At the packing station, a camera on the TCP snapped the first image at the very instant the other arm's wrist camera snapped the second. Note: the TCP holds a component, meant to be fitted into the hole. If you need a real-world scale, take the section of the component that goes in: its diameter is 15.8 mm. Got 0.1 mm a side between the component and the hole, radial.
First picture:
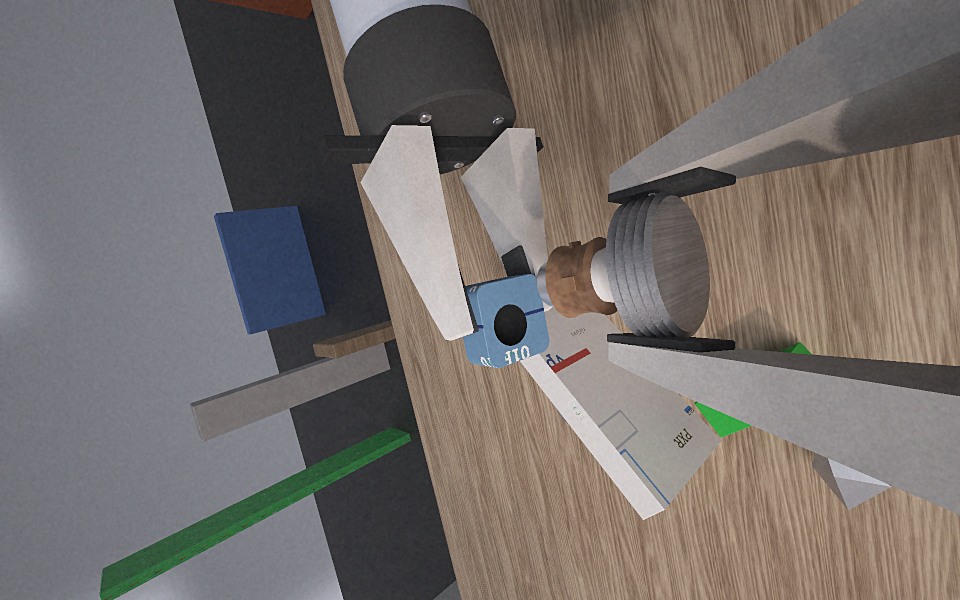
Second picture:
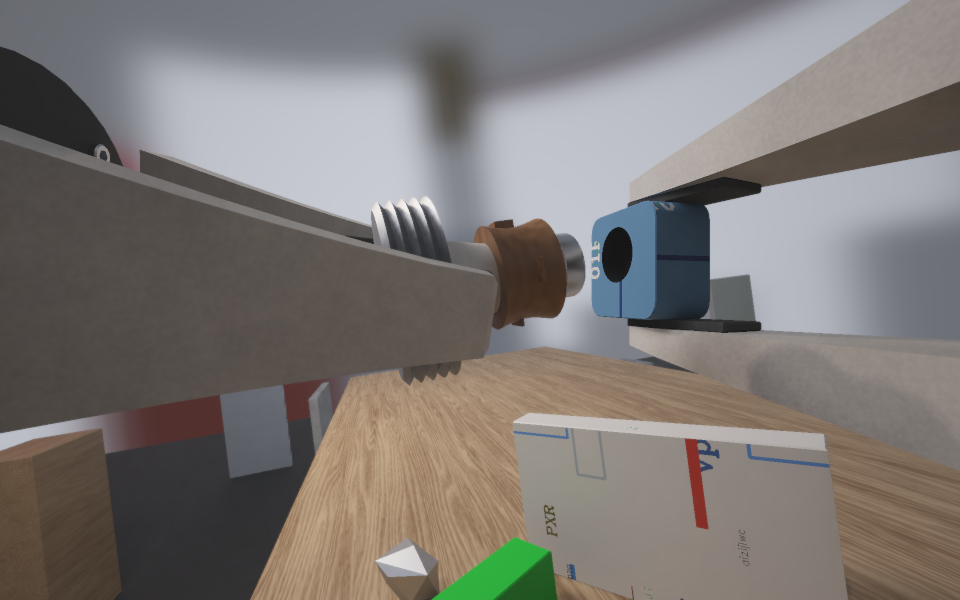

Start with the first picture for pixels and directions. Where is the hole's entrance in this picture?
(510, 325)
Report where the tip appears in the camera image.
(550, 284)
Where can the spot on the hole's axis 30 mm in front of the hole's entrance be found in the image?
(567, 326)
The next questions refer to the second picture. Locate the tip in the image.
(569, 264)
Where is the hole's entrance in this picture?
(616, 255)
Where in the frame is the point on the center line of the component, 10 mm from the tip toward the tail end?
(532, 270)
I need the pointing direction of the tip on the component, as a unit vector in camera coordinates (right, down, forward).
[0.95, -0.18, 0.26]
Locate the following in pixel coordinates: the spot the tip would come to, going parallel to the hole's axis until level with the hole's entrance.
(645, 266)
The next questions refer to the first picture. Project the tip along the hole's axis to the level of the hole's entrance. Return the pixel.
(512, 288)
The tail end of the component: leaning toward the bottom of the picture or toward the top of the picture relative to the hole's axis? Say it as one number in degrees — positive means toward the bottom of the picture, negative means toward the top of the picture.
-3.5
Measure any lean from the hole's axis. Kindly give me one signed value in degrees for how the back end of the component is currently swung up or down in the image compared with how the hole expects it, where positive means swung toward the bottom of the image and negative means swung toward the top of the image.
-3.5°
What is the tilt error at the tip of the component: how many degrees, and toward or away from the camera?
9.6° toward the camera
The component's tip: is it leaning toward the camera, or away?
toward
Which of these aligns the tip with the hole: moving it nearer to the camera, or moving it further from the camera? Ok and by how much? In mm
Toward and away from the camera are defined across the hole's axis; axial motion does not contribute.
1.7 mm nearer
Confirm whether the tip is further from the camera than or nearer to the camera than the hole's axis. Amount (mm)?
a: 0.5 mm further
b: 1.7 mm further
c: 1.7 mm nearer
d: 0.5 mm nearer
b
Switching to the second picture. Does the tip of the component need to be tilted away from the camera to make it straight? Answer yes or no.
no
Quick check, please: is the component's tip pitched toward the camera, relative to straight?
No
